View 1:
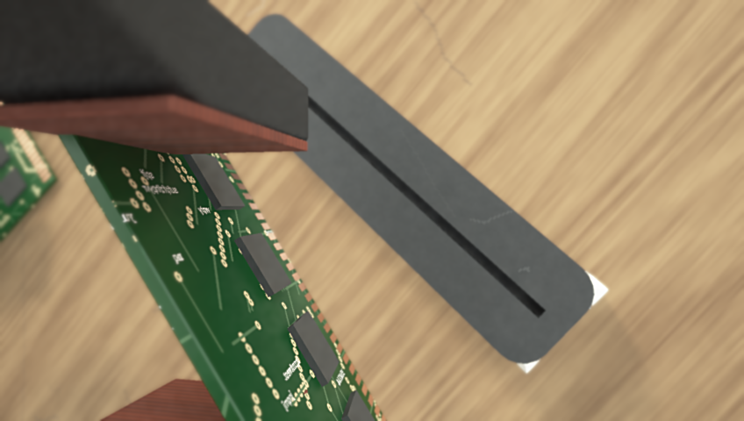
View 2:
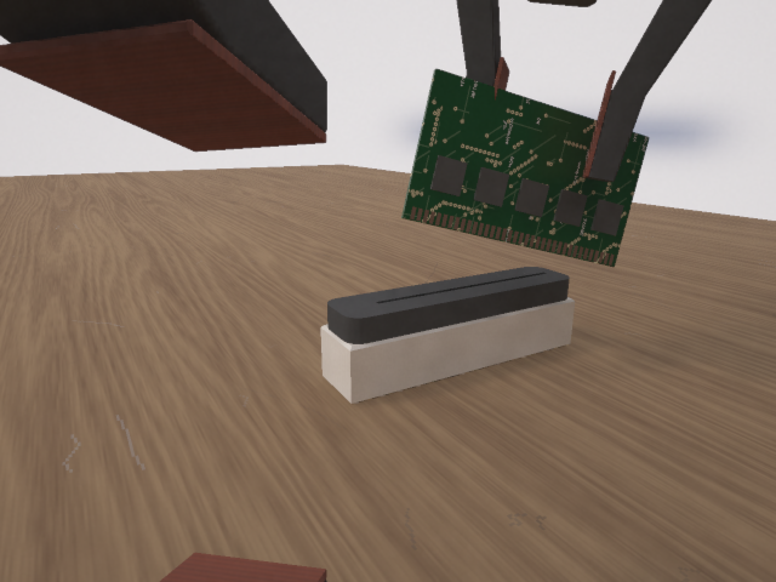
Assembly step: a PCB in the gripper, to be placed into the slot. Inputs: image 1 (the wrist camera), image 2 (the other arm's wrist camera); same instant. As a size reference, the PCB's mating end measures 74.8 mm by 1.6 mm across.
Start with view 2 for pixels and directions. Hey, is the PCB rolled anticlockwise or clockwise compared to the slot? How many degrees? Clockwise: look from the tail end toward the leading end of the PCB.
16° clockwise
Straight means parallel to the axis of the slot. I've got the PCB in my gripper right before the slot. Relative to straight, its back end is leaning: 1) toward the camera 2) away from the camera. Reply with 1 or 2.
2
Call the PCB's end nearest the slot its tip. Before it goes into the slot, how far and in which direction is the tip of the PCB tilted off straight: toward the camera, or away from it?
13° toward the camera
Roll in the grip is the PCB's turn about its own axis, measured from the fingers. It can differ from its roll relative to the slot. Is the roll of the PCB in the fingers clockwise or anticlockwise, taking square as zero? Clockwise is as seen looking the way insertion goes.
Anticlockwise
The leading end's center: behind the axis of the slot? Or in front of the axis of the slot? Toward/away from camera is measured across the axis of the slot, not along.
In front
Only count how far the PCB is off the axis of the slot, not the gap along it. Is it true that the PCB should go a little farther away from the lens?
Yes
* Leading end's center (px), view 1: x=279, y=250
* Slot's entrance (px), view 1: x=396, y=181
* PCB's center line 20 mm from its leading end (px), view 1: x=240, y=263
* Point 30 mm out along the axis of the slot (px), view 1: x=340, y=143
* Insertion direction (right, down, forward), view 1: [0.33, 0.15, 0.93]
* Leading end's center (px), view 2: x=514, y=244
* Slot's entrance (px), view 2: x=469, y=286
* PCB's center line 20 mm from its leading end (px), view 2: x=529, y=180
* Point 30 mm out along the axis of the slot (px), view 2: x=473, y=202
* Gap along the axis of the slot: 19 mm
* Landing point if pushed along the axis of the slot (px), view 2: x=509, y=303
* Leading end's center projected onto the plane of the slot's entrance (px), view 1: x=324, y=256
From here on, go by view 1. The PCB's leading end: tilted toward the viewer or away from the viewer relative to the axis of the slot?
Away
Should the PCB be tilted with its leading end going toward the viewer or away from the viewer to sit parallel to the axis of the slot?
Toward
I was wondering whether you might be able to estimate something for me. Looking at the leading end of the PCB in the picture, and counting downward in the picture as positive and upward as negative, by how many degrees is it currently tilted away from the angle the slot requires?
-4°
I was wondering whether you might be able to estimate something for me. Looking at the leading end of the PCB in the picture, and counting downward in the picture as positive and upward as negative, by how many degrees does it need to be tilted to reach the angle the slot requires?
+4°
